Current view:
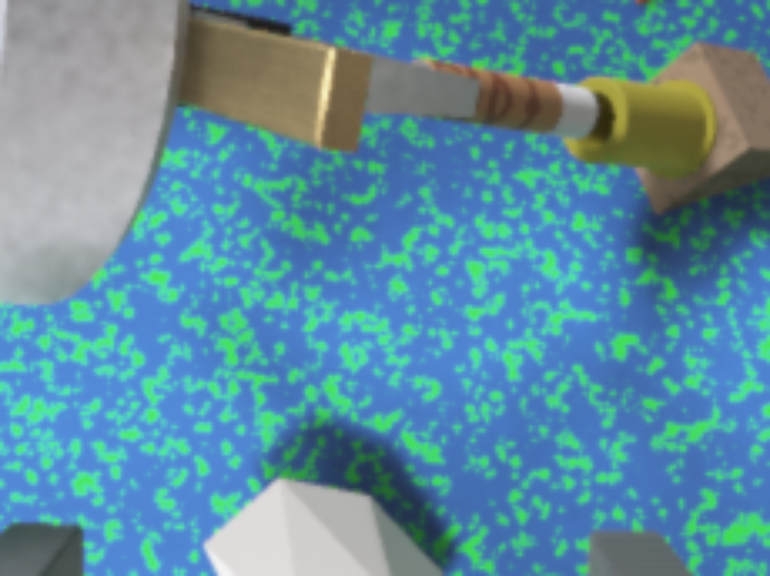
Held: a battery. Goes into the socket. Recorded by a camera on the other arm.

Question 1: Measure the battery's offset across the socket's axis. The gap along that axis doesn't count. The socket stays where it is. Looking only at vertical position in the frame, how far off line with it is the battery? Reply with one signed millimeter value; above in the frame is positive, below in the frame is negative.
+1.1 mm
